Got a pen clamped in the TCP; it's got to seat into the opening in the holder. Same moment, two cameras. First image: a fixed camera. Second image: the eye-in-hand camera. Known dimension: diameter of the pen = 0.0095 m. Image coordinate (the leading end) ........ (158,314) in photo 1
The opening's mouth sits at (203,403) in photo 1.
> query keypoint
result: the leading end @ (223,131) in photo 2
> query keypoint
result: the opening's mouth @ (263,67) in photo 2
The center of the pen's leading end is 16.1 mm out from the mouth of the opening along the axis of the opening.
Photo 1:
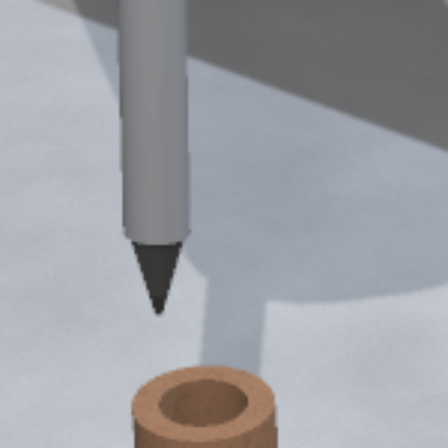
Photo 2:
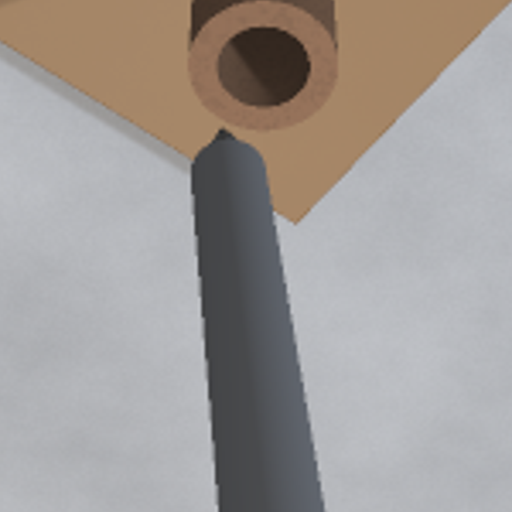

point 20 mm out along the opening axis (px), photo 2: (264,147)
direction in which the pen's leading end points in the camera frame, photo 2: [-0.10, -0.51, 0.85]
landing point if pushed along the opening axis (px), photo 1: (166,407)
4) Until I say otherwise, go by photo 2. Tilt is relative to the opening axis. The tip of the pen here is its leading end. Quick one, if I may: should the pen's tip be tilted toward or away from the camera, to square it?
Toward
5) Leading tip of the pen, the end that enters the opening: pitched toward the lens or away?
Away
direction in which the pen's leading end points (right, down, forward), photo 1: [-0.07, 0.88, 0.46]
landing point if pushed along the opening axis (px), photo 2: (224,67)
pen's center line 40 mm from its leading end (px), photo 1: (152,50)
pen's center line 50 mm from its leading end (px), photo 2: (248,330)
